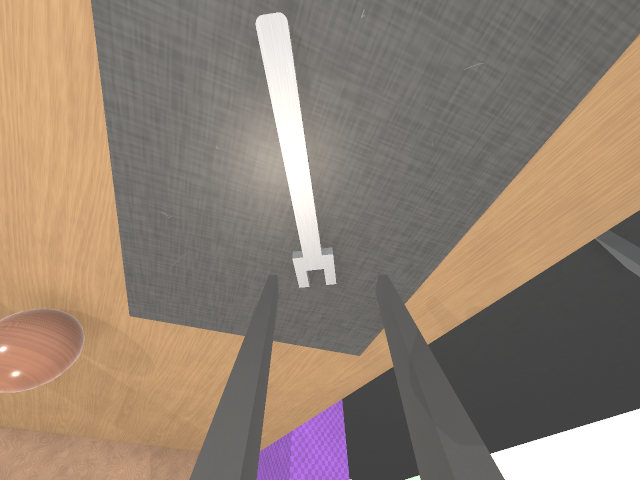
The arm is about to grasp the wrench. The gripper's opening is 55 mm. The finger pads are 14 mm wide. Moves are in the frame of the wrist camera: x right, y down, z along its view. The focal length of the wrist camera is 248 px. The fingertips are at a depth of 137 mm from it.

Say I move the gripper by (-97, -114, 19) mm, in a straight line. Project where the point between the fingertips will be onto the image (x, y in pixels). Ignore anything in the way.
(172, 96)

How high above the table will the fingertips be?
-8 mm

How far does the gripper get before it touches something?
About 137 mm
